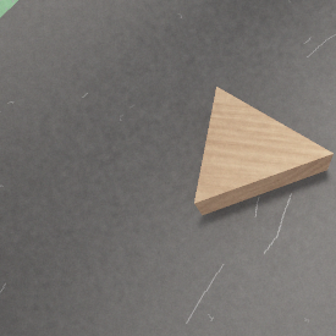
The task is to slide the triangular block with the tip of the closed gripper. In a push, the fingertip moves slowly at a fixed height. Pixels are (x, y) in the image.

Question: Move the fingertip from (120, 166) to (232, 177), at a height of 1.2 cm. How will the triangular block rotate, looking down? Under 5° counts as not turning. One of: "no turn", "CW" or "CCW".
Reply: CCW

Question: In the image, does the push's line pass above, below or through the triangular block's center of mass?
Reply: Below it

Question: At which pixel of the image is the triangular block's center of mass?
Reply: (249, 154)

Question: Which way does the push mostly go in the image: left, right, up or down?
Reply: right
